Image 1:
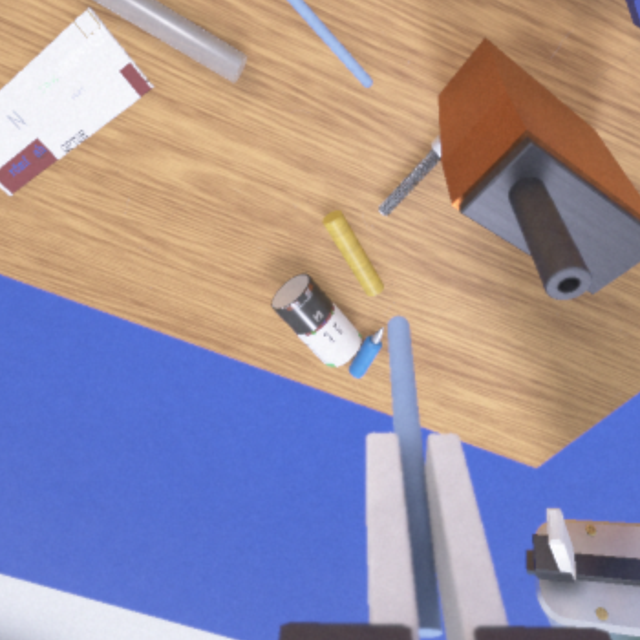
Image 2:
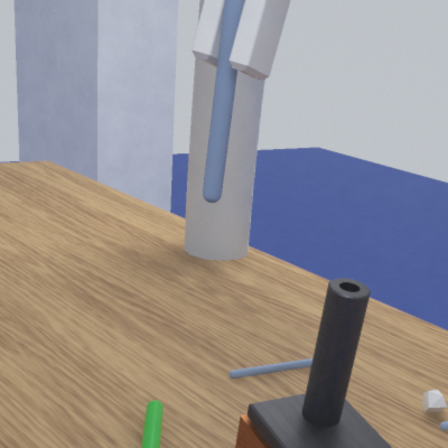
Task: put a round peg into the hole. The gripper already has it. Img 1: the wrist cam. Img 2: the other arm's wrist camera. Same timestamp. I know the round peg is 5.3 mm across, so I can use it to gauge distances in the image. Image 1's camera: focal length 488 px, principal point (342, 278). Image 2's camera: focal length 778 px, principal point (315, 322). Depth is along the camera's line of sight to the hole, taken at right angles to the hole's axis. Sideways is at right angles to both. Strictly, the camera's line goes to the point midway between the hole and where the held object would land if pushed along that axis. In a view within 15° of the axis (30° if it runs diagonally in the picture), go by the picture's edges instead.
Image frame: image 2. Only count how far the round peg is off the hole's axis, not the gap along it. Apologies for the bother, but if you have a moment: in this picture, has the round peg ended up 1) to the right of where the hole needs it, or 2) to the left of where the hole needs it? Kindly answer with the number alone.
2
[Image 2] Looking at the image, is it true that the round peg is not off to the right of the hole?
Yes
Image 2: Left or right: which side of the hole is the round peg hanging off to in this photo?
left
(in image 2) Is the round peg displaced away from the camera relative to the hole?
Yes
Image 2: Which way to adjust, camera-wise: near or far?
Near.
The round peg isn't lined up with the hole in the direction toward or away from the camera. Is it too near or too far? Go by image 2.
Too far
